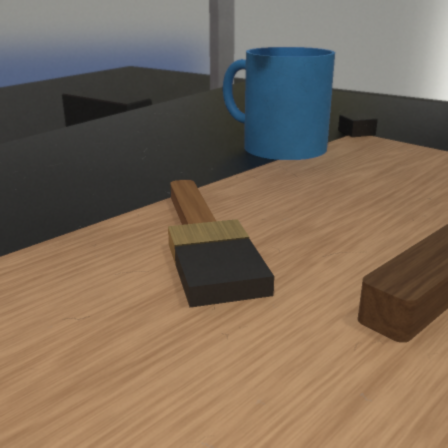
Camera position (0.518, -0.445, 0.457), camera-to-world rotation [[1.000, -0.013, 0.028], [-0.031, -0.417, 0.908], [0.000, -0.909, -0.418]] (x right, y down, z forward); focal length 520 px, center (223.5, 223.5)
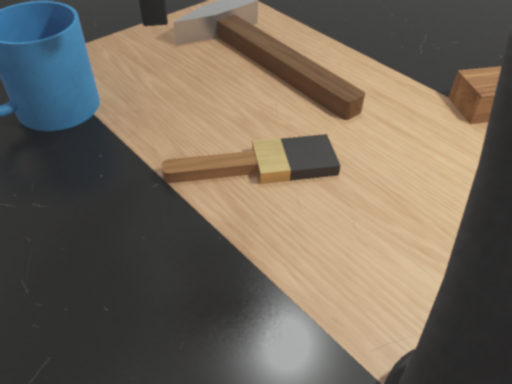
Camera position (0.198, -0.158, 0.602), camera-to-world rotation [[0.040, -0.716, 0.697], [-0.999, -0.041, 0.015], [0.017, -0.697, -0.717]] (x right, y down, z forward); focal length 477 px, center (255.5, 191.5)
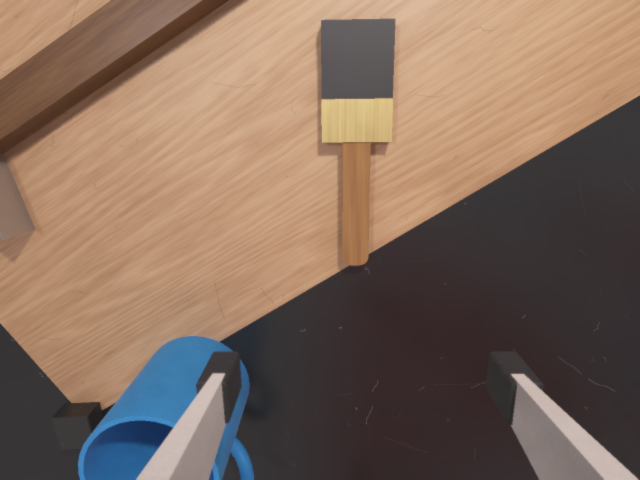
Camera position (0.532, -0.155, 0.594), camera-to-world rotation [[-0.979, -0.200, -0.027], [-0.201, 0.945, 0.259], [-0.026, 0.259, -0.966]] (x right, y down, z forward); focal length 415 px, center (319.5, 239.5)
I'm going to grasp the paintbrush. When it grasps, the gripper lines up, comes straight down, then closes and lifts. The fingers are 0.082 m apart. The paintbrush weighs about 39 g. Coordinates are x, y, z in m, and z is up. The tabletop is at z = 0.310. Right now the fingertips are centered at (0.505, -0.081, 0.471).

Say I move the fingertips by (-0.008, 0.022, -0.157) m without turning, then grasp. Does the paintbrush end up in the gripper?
No
